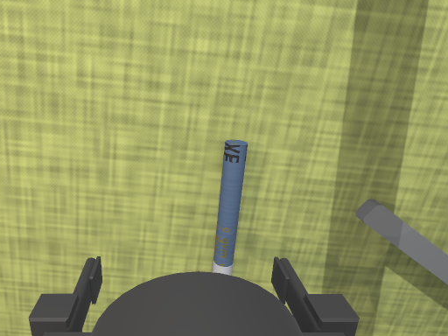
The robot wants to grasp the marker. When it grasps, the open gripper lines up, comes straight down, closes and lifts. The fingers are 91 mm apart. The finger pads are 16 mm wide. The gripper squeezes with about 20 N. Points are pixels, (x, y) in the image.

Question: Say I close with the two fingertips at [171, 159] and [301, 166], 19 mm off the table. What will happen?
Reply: The fingers miss it, and close on air.
